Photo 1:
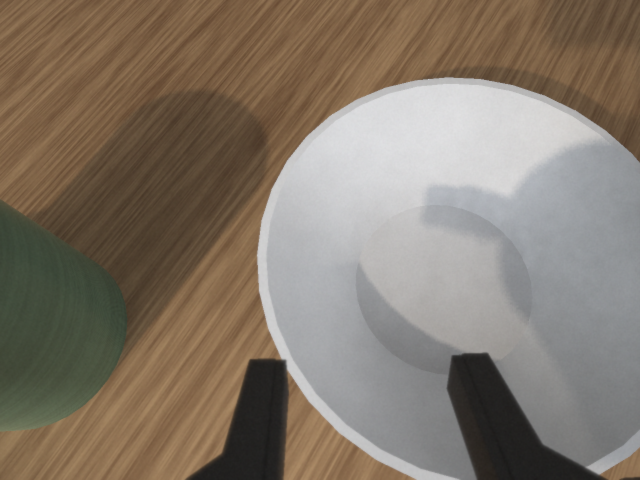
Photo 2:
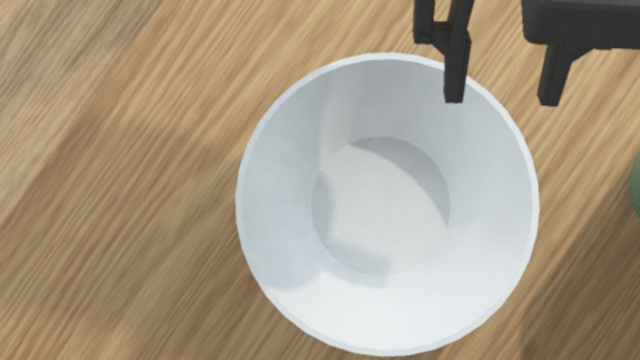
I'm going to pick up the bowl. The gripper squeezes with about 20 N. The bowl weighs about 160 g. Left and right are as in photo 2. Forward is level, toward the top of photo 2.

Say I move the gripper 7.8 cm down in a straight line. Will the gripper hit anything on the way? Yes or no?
Yes
